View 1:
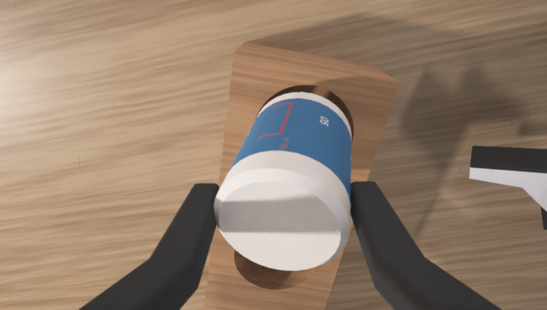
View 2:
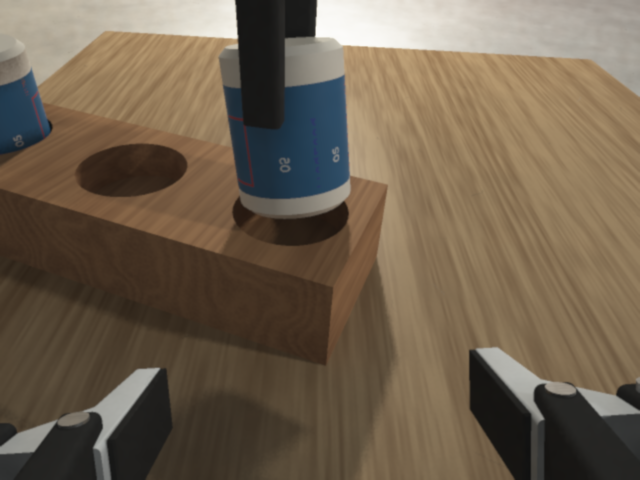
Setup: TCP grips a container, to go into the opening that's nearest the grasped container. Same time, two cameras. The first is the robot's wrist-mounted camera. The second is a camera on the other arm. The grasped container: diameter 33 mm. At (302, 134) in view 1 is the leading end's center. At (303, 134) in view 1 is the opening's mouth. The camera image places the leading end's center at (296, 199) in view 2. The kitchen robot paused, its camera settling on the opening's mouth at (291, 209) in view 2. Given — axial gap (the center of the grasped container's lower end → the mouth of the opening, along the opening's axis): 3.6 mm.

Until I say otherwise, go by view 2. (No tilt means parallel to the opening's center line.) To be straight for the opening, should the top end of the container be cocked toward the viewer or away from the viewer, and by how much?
Toward the viewer, 12°
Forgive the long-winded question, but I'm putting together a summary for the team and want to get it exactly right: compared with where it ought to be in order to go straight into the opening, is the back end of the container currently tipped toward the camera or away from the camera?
Away
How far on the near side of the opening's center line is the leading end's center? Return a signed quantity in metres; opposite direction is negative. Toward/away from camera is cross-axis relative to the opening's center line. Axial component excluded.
-0.0003
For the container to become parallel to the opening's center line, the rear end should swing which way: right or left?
Right
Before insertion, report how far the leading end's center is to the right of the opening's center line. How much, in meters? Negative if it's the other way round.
+0.0015
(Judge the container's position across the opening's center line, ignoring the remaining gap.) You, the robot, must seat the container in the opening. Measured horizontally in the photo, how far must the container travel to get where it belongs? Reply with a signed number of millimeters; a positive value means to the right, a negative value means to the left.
-1.5 mm
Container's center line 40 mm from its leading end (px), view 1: (281, 217)
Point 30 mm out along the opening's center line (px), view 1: (309, 175)
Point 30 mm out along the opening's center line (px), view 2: (292, 117)
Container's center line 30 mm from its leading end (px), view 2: (285, 98)
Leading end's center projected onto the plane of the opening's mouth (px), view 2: (296, 209)
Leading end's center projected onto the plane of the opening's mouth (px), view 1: (301, 131)
